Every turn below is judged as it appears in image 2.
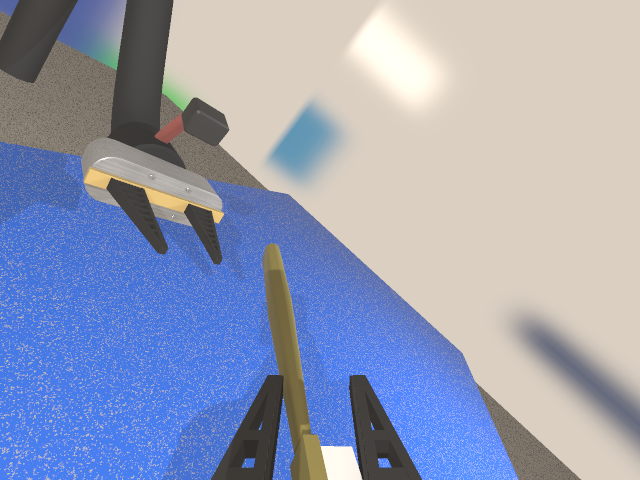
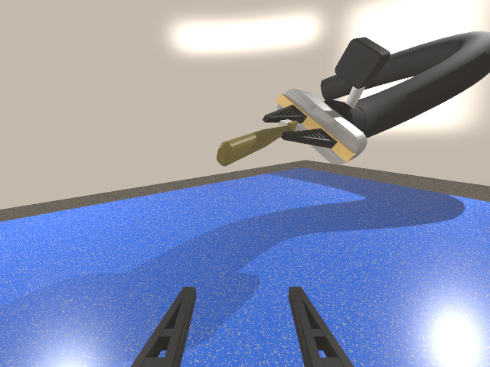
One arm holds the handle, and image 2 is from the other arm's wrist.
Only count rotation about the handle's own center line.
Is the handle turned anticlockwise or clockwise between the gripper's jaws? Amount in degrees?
18° anticlockwise

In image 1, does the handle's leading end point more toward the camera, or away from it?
away
